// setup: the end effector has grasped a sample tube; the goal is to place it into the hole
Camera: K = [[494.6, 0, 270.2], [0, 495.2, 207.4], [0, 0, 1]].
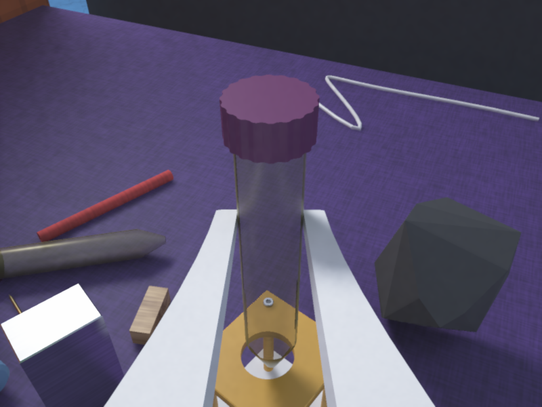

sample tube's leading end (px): (271, 362)
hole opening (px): (267, 354)
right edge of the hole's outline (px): (294, 354)
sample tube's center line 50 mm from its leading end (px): (270, 277)
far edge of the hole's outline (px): (267, 331)
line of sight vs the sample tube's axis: 32°
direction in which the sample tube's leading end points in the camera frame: [0.00, 0.75, 0.66]
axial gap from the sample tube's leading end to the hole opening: 0.0002 m
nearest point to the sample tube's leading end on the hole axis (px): (267, 354)
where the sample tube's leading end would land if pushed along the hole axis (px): (271, 362)
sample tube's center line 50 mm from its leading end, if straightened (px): (271, 277)
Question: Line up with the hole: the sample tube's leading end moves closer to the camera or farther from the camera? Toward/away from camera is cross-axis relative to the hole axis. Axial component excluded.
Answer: farther
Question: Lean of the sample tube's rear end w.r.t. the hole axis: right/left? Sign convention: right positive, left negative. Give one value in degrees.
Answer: 0
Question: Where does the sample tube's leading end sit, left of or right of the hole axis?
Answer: right
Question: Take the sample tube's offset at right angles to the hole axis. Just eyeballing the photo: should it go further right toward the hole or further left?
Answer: It should go further left.
